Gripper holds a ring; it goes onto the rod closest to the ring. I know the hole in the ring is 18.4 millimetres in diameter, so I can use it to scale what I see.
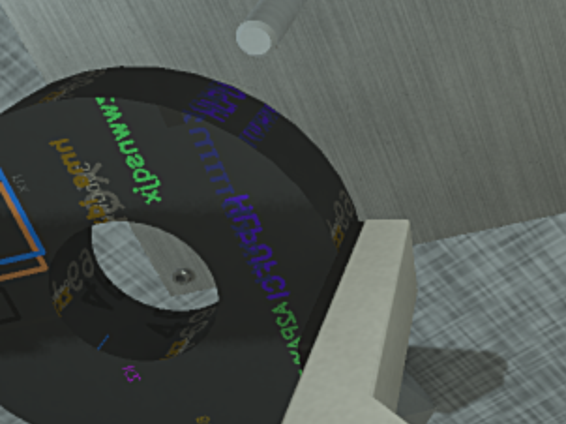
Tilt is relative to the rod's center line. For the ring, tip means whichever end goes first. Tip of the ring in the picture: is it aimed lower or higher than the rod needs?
lower
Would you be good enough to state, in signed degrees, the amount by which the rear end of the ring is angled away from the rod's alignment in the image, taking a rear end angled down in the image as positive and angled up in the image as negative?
-6°
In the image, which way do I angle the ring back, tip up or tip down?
Tip up
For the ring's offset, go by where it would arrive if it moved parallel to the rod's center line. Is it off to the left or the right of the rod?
right
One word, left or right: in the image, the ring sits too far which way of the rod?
right
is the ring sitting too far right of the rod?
yes
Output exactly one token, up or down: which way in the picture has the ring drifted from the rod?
down
